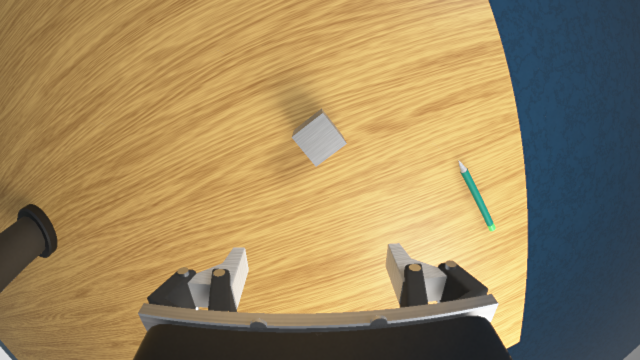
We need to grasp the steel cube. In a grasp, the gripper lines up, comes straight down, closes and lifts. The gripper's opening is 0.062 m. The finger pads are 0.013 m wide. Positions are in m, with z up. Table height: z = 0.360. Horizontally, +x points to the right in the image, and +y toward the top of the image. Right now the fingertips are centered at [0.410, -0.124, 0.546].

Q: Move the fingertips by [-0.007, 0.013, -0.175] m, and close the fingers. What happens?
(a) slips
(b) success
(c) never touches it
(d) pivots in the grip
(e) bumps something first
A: e

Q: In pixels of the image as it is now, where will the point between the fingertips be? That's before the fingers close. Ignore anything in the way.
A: [307, 140]

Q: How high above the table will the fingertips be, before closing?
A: 0.011 m

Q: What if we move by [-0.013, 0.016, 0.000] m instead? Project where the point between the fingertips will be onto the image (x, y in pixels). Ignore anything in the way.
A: [284, 226]

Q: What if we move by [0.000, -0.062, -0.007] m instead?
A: [317, 337]

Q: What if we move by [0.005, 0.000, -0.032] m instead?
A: [325, 222]

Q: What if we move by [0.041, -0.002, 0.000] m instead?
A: [406, 259]

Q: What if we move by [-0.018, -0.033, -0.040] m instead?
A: [285, 265]

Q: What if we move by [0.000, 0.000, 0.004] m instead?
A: [316, 263]

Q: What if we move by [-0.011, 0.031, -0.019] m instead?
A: [290, 177]
